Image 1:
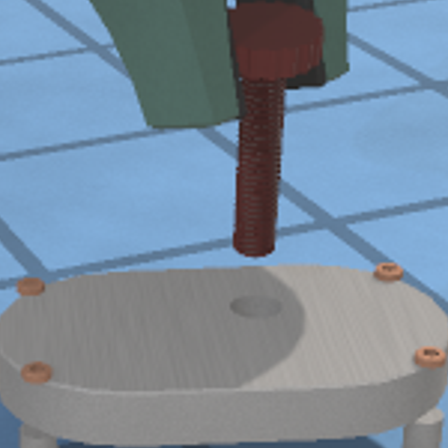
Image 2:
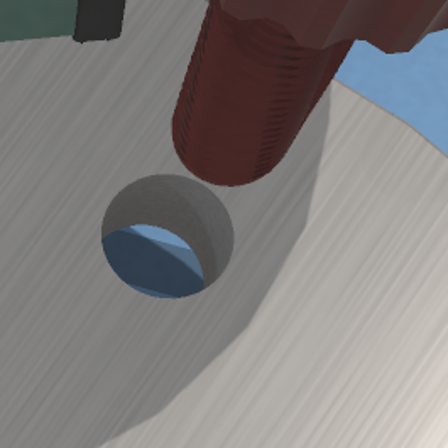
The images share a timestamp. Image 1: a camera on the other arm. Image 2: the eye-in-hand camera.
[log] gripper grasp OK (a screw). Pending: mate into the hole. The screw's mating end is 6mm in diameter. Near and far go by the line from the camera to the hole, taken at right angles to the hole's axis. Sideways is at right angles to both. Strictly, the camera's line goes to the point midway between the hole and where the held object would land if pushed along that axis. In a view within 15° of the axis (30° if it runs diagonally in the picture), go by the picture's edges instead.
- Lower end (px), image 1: (254, 247)
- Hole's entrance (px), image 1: (256, 306)
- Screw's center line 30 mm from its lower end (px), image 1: (265, 49)
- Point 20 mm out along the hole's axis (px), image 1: (261, 172)
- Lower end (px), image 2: (229, 132)
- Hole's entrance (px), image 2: (167, 235)
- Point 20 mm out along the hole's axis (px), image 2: (257, 66)
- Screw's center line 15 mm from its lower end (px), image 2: (284, 13)
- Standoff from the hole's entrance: 7.6 mm
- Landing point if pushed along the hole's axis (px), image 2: (198, 189)
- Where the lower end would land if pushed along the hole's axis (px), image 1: (252, 296)

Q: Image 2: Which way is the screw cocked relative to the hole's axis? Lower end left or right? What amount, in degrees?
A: Right, 1.3 degrees

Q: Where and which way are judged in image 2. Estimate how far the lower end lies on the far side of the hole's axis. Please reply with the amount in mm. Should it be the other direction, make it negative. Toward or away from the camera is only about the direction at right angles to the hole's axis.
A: +3.3

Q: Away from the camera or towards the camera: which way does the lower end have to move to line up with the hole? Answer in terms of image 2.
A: Towards

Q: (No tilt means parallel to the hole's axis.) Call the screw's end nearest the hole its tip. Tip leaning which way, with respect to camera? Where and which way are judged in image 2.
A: Away from the camera.

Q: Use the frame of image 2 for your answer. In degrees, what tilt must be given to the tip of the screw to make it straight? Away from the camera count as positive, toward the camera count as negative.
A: -8.0°
